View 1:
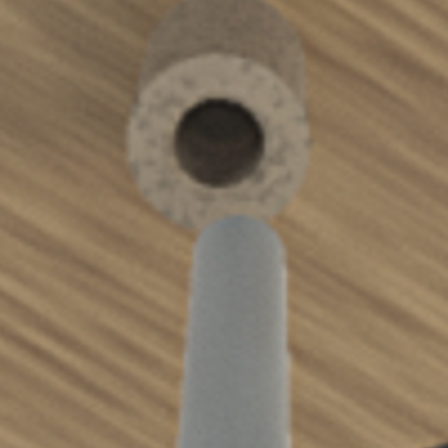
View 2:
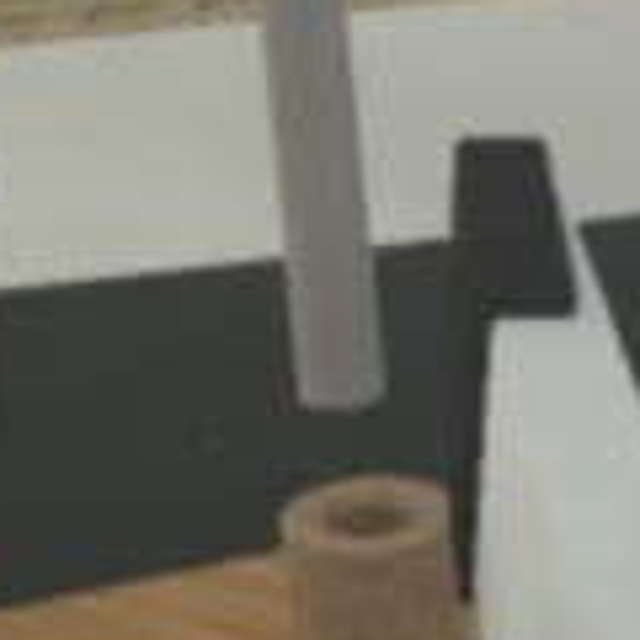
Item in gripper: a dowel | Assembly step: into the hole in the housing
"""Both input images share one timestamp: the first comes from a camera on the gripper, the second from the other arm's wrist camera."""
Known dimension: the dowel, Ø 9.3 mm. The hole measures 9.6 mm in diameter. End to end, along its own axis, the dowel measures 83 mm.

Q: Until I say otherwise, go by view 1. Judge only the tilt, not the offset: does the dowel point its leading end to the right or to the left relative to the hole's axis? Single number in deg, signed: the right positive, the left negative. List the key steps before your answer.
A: Leading end at (238, 258)
30 mm back along its center line: (235, 396)
If it were straight, that would be at (233, 380)
The difference has a component of 2.3 px to the right
At about 11.56 px/mm, that's 2.3 / 11.56 = 0.2 mm
Its back end leans asin(0.2 / 30) = 0° that way
Answer: 0
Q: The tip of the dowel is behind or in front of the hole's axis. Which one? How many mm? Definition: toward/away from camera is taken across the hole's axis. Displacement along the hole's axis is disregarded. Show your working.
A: View 1: leading end at (238, 258), hole at (218, 146)
View 2: leading end at (342, 394), hole at (368, 514)
Let g be the gap along the axis, d the offset away from view 1's camera, and s the offset to the right in view 1
s ≈ 2.7 mm
In view 1 it looks 10.8 mm out along the axis: 0.29 g + 0.96 d - 0.02 s = 10.8
In view 2 it looks 13.4 mm out along the axis: 0.9 g + 0.42 d + 0.07 s = 13.4
Solving: g = 10.9 mm, d = 8.0 mm
Answer: 8.0 mm behind
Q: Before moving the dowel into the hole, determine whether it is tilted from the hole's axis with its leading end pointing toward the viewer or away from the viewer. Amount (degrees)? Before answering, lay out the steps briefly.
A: Leading end at (238, 258)
30 mm back along its center line: (235, 396)
If it were straight, that would be at (233, 380)
The difference has a component of 16.6 px away from the viewer
At about 10.57 px/mm, that's 16.6 / 10.57 = 1.6 mm
Its back end leans asin(1.6 / 30) = 3° that way, so its leading end points toward the viewer
Answer: 3° toward
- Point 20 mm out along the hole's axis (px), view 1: (213, 209)
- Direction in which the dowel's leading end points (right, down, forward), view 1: [0.00, -0.53, 0.85]
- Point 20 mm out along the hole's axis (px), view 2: (350, 342)
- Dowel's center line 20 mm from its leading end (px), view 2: (324, 218)
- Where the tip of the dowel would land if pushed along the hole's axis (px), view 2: (351, 483)
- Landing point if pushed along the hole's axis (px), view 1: (240, 222)
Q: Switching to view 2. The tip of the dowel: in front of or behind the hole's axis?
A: Behind
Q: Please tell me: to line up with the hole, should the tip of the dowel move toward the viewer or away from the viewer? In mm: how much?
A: 8.4 mm toward
